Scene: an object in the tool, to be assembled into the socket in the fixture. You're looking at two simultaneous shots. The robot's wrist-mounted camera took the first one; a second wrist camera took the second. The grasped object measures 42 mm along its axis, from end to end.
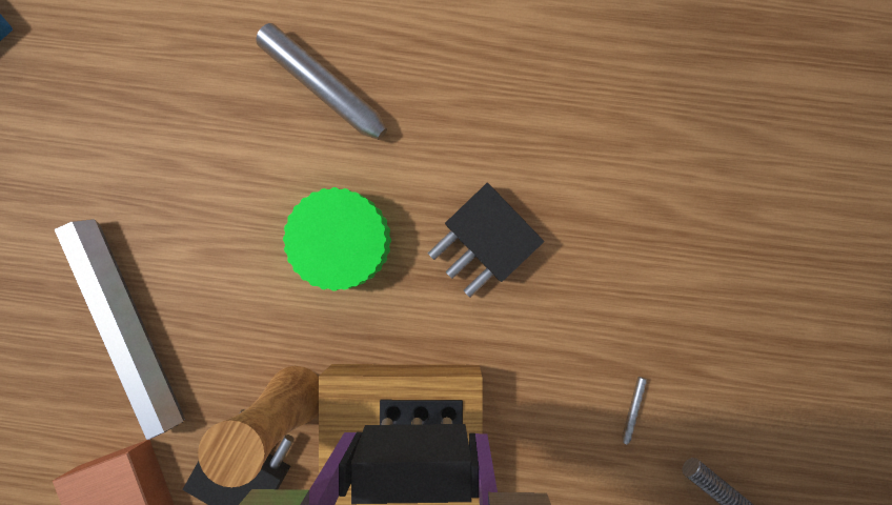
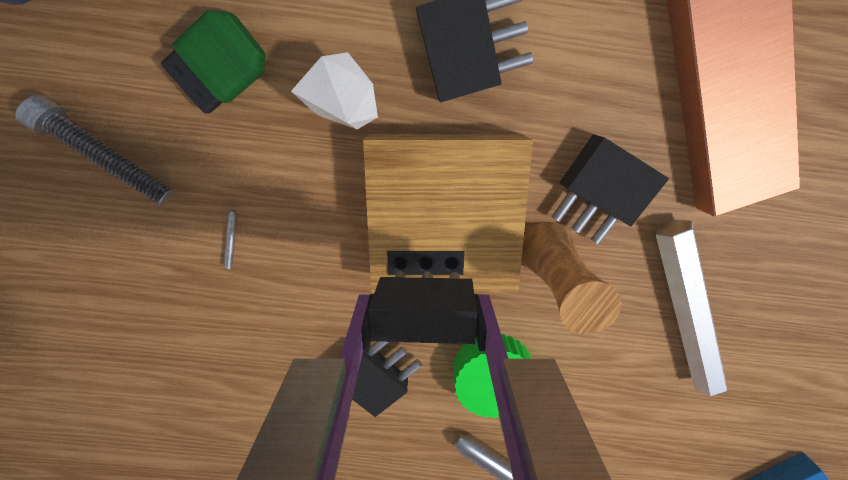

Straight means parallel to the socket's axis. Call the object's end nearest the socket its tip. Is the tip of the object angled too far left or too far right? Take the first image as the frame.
Too far left
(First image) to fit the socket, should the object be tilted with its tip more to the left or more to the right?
right
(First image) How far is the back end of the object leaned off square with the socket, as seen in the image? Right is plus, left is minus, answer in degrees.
3.2°
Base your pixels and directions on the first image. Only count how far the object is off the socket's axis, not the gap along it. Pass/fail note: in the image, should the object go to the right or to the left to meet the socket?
To the right
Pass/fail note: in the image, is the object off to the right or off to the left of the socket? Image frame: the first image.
Off to the left
